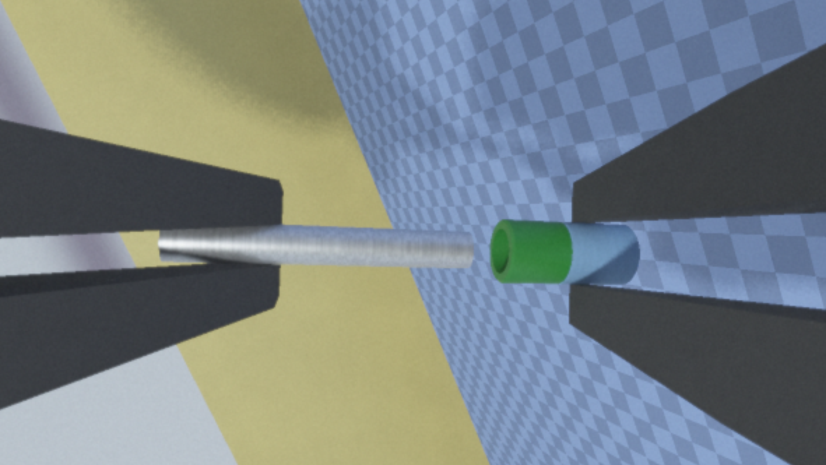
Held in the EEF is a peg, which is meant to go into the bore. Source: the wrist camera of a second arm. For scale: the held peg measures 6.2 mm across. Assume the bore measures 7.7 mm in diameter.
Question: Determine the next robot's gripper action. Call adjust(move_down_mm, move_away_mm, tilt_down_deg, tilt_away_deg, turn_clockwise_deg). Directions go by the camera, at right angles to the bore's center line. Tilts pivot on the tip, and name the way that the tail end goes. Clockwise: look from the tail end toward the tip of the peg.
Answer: adjust(0.0, 0.0, 0, 0, 0)
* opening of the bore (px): (500, 251)
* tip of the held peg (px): (467, 250)
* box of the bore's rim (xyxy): [492, 228, 509, 273]
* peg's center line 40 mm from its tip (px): (214, 242)
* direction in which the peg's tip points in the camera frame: [0.96, 0.03, 0.27]
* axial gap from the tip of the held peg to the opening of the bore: 0.6 cm
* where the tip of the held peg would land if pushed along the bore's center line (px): (500, 251)
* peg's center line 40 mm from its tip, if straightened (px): (214, 242)
